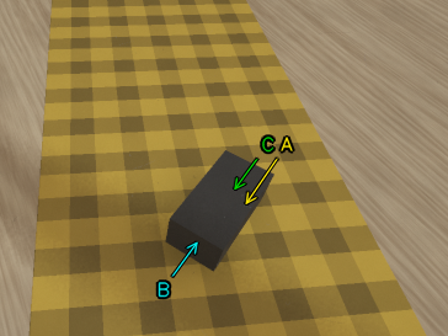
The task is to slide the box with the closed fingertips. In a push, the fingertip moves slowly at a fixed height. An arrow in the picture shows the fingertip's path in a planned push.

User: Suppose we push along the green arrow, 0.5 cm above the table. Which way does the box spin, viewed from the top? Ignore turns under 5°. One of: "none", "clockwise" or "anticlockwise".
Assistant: none

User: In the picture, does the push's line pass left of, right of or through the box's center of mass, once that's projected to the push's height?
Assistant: Through it

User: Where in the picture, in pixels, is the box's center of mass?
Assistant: (219, 208)

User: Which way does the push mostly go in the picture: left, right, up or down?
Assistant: down

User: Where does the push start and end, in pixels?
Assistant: From (256, 159) to (235, 188)
